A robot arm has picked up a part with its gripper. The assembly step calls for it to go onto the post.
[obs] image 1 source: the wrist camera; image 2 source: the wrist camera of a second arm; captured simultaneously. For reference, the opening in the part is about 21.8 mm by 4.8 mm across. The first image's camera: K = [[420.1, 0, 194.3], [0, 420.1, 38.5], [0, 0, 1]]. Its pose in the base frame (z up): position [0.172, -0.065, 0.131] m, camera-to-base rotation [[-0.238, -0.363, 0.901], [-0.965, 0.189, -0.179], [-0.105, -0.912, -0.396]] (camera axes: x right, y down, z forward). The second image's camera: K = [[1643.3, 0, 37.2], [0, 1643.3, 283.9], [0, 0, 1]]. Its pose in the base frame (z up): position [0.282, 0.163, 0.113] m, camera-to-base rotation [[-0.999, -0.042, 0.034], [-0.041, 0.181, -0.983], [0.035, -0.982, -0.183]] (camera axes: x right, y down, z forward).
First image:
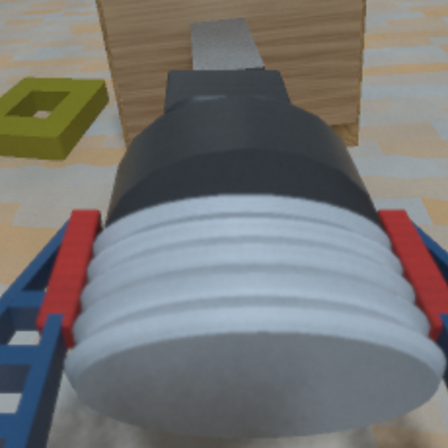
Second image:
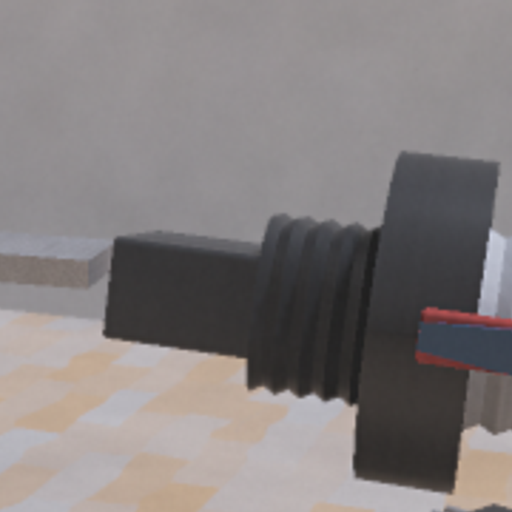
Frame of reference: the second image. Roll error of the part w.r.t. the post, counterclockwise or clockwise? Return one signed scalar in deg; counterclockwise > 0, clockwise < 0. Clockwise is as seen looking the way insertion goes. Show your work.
Across its leading end, its midline runs from (125, 329) to (137, 233)
Matched to the post, that would run from (127, 328) to (136, 233)
So it's rolled about 6° clockwise
Answer: -6
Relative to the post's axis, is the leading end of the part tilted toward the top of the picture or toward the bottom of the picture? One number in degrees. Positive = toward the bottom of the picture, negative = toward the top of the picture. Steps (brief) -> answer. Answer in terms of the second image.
Leading end at (131, 281)
30 mm back along its center line: (322, 307)
If it were straight, that would be at (323, 296)
The difference has a component of 11.0 px toward the bottom of the picture
At about 6.54 px/mm, that's 11.0 / 6.54 = 1.7 mm
Its back end leans asin(1.7 / 30) = 3° that way, so its leading end points toward the top of the picture
Answer: -3
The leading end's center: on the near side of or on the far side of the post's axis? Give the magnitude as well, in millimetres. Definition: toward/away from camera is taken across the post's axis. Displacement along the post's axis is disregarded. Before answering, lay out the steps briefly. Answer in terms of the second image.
The second image: leading end at (131, 281), post at (102, 264)
The first image: leading end at (223, 92), post at (229, 77)
Let g be the gap along the axis, d the offset away from the second image's camera, and s the offset downward in the second image
s ≈ 2.4 mm
In the second image it looks 4.7 mm out along the axis: 0.98 g + 0.2 d = 4.7
In the first image it looks -2.8 mm across the axis (right is positive): 0.95 d - 0.3 s = -2.8
Solving: g = 5.2 mm, d = -2.2 mm
Answer: Near side, 2.2 mm
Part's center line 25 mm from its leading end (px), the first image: (229, 150)
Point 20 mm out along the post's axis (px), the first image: (238, 113)
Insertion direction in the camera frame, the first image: [-0.03, -0.39, 0.92]
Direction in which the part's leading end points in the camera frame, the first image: [0.00, -0.44, 0.90]
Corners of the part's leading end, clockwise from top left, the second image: (113, 236), (158, 230), (147, 320), (101, 338)
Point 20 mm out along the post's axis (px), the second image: (227, 273)
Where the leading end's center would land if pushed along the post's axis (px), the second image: (98, 278)
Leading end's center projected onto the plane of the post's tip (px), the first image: (221, 83)
